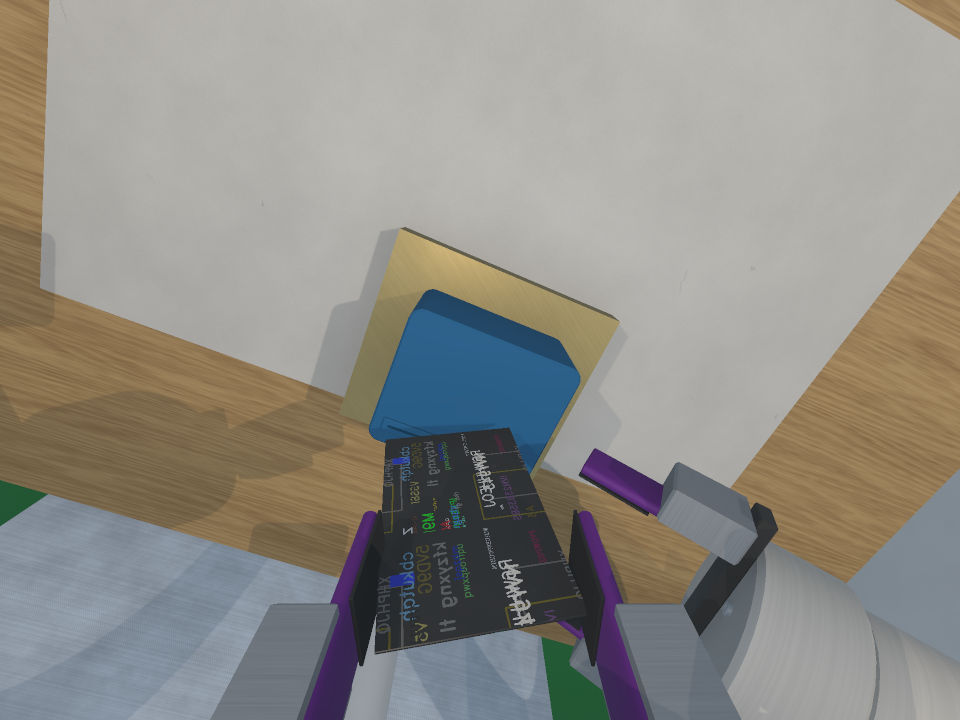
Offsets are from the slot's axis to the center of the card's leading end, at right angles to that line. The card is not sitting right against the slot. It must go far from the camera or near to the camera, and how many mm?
Far from the camera, by 12.7 mm.
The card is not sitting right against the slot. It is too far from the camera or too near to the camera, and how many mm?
Too near to the camera, by 12.7 mm.
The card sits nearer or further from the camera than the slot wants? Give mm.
Nearer, 12.7 mm.
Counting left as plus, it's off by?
-2.0 mm
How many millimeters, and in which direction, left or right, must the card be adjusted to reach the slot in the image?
2.0 mm, left
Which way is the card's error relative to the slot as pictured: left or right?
Right
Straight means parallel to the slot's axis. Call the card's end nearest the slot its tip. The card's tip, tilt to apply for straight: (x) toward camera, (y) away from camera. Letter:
y
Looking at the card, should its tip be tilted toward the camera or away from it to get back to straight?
away
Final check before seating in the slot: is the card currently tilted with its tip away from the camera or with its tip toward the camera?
It is tilted with its tip 2° toward the camera.
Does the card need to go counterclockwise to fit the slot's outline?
No
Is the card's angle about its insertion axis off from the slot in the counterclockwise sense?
Yes.
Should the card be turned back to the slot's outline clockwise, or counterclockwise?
clockwise
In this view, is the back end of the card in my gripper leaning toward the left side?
No
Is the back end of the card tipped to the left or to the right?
right
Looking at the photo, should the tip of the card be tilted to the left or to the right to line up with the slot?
To the right.
